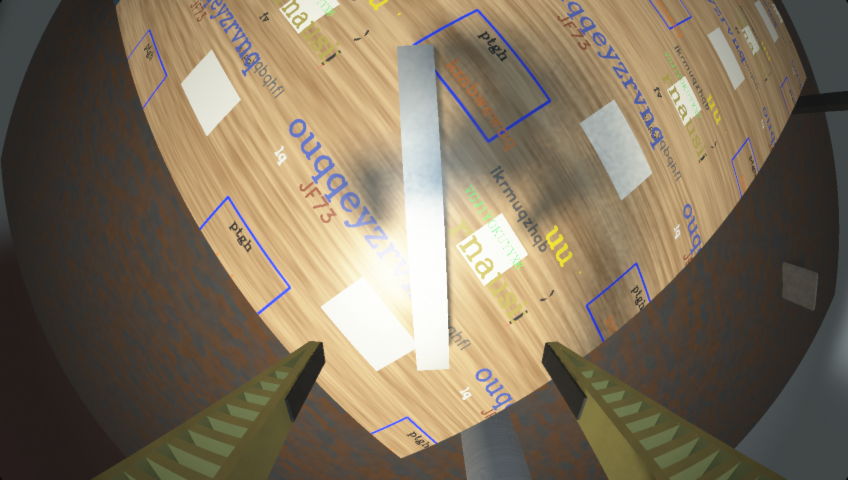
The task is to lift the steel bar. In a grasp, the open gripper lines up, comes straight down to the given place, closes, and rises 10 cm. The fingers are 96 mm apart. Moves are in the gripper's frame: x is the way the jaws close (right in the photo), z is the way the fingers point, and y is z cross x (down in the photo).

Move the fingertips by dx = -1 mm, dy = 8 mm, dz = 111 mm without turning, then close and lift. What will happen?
It swings in the fingers, since they grip too far from its center of mass.
